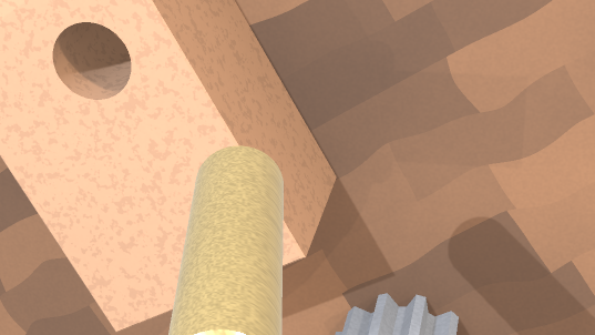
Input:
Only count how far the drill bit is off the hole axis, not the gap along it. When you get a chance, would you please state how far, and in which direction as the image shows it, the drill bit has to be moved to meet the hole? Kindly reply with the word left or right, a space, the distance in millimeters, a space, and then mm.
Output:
left 38 mm

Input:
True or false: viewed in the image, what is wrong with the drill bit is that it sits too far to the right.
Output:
True

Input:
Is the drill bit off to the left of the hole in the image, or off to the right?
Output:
It's off to the right.

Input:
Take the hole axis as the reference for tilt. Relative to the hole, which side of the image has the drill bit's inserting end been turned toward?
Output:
Left
